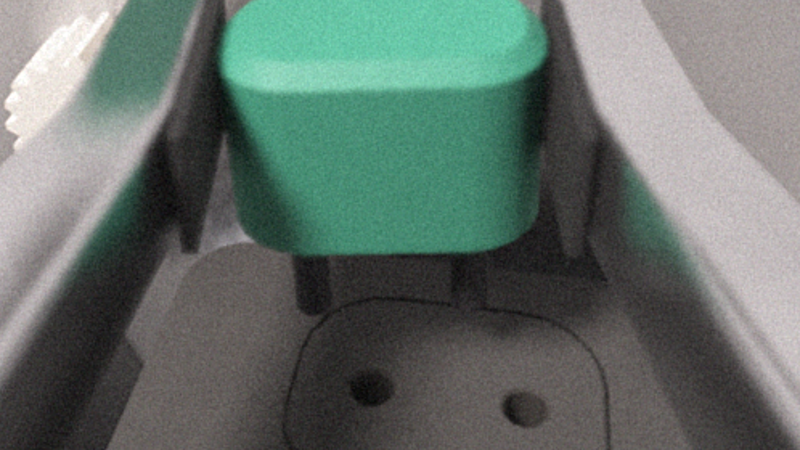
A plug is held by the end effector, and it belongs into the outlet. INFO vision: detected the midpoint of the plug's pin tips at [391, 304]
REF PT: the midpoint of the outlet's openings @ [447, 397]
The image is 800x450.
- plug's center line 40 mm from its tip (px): [379, 23]
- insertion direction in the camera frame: [0.01, 0.86, 0.51]
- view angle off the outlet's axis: 40°
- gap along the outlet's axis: 10 mm
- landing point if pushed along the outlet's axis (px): [390, 359]
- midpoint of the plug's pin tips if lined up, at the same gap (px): [450, 340]
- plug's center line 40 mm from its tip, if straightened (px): [394, 24]
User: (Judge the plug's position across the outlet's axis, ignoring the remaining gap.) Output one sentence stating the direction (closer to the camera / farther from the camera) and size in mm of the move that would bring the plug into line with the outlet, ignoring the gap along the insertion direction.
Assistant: Move it 5 mm closer to the camera.
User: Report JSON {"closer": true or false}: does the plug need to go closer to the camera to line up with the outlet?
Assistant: {"closer": true}
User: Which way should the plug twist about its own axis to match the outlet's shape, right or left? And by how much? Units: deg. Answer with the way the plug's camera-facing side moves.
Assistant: left, 8°
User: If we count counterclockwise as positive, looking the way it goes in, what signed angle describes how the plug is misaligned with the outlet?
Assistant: 8°
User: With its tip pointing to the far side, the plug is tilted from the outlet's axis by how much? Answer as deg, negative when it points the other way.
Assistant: 0
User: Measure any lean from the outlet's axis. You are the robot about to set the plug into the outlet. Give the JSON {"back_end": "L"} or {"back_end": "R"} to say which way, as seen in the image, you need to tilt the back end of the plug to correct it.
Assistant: {"back_end": "R"}
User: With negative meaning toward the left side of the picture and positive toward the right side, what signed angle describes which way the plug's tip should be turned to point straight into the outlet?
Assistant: -2°
